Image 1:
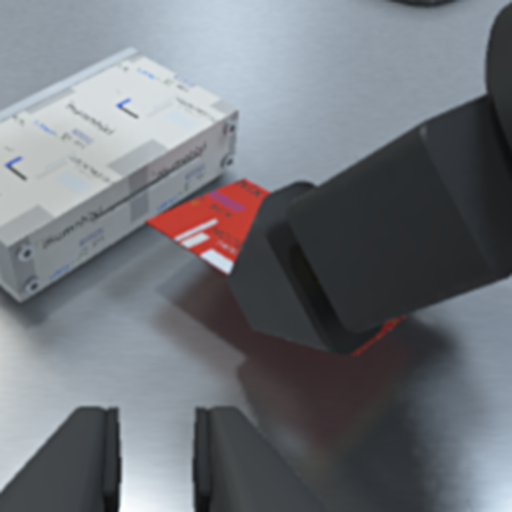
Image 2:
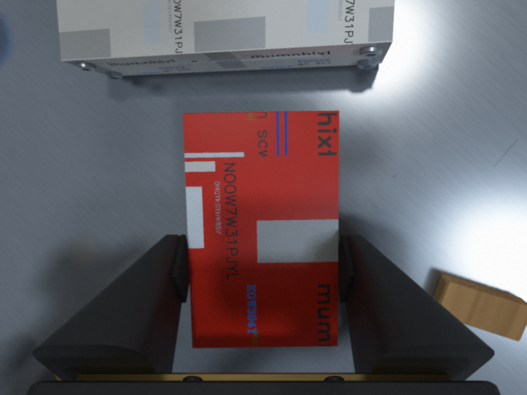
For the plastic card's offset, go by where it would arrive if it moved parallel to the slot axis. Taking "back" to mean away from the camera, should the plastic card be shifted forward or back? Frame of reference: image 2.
back
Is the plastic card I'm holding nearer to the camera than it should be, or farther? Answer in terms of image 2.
It's nearer than it should be.
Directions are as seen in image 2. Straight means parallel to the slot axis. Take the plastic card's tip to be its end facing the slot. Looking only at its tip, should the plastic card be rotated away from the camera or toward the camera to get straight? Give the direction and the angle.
Toward the camera, 2.0°
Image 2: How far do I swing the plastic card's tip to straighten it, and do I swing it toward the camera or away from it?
2.0°, toward the camera
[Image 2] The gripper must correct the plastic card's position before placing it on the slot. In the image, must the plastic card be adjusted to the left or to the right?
To the left
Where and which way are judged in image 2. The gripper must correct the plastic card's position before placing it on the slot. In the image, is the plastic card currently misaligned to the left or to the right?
To the right
